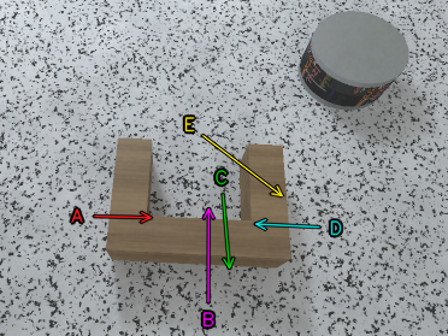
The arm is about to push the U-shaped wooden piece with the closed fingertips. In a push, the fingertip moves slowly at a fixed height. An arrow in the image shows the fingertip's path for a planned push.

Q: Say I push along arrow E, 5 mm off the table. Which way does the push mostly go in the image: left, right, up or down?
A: right

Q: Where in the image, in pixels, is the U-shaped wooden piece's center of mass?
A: [196, 214]

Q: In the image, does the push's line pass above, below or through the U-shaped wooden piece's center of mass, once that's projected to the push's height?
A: Above it

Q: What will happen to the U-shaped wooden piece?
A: It slides, and turns clockwise by about 35° (seen from above).
